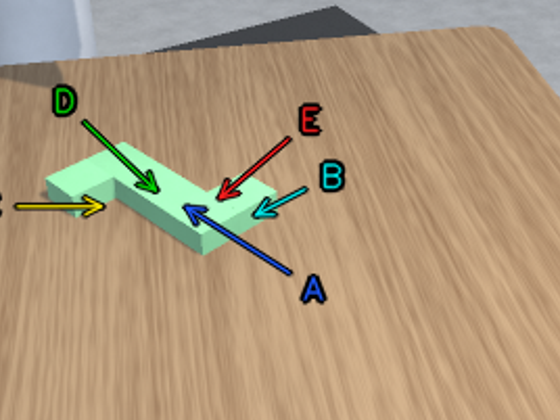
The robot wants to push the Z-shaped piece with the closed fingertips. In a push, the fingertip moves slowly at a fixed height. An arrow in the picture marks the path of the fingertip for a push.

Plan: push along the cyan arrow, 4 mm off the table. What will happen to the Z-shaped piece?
It slides, and turns clockwise by about 10° (seen from above).
